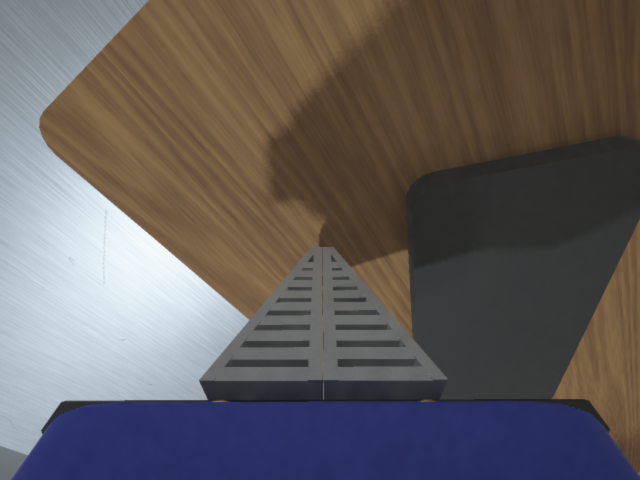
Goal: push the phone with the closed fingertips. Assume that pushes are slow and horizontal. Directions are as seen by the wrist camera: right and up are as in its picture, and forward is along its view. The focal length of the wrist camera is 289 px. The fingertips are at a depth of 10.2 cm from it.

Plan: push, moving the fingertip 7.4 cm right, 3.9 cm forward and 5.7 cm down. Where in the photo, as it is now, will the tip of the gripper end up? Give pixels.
(472, 373)

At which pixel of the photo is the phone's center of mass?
(496, 320)

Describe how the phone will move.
It slides, and turns counterclockwise by about 20° (seen from above).
